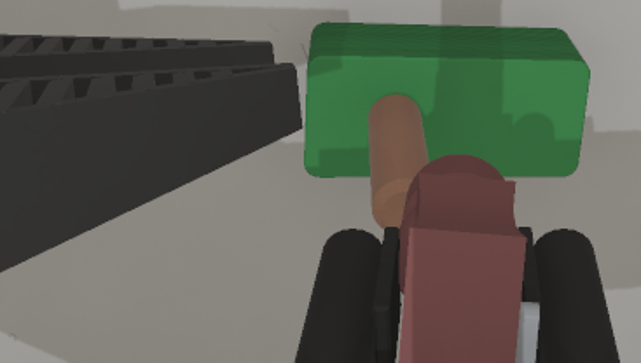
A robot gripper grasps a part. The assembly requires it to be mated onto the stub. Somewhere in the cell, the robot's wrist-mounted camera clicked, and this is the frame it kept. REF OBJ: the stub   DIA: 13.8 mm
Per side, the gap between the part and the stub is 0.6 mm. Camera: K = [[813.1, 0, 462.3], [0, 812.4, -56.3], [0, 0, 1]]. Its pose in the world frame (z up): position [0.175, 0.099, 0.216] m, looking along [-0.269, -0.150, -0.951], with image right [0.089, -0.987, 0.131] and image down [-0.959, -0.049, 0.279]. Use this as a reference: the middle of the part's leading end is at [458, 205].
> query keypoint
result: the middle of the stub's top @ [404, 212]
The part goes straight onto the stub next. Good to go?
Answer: Not yet. Tilt the part's back end 6° right and 14° away from the camera, pivoting on its leading end. Move the part 11 mm left and 3 mm away from the camera. Then push it straight on.
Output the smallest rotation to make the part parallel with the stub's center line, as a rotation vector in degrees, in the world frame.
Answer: [9, -13, 0]
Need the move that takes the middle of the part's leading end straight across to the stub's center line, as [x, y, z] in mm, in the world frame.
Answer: [-5.1, 10.5, 0.0]
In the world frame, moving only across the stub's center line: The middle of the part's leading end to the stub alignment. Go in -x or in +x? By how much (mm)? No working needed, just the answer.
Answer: 5 mm -x
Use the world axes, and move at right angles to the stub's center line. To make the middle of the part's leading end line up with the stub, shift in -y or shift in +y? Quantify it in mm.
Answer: 10 mm +y
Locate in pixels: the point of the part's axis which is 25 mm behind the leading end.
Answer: [458, 258]
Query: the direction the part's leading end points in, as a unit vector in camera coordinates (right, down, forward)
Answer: [0.00, -0.05, 1.00]
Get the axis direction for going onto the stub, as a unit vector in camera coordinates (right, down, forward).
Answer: [-0.13, -0.28, 0.95]
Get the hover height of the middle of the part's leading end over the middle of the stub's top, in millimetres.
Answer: 5
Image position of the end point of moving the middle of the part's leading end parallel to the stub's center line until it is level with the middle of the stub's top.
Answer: [455, 191]
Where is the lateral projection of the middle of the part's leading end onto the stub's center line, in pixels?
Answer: [406, 227]
